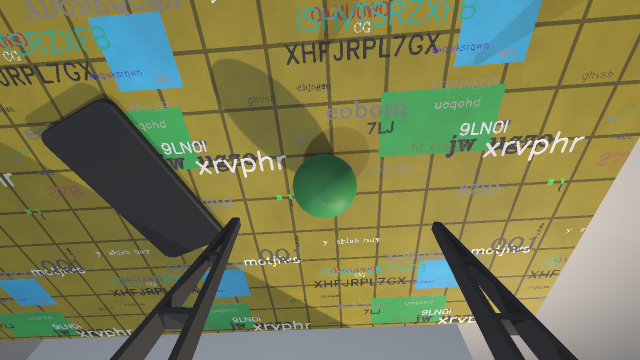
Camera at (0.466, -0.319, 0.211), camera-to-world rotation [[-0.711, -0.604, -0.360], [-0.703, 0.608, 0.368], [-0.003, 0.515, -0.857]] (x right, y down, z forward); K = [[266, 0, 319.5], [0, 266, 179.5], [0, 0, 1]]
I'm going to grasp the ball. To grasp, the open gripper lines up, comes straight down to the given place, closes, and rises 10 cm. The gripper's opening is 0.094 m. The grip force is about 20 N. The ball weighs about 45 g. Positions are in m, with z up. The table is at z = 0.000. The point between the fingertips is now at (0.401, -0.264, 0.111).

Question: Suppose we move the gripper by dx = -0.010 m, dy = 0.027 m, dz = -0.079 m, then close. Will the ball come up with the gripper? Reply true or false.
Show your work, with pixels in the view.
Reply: Open fingertips: (257, 182) and (375, 185)
Their height above the table: 0.032 m
Way in: clear.
The fingers overlap it by 0.021 m from their tips.
Width at the pads: 0.050 m
Once gripped, the pads press on it about 15° from head-on.
Weight: about 45 g
Center of mass: (324, 186), 0.006 m horizontally from the middle of where it's gripped
The pads can hold that.
Answer: true

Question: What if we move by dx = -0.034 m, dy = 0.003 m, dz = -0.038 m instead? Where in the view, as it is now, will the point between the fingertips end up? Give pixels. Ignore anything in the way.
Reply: (365, 215)

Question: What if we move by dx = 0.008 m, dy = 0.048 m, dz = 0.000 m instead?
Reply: (262, 263)

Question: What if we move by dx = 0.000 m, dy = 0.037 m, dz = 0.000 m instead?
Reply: (286, 261)

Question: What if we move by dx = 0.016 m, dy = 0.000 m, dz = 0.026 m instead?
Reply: (310, 245)

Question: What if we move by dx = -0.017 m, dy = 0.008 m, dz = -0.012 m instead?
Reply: (346, 234)

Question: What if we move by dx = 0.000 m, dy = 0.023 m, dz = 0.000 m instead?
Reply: (305, 247)

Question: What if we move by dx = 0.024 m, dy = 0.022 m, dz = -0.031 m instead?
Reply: (278, 186)

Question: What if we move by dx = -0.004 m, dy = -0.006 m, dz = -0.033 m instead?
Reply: (345, 184)
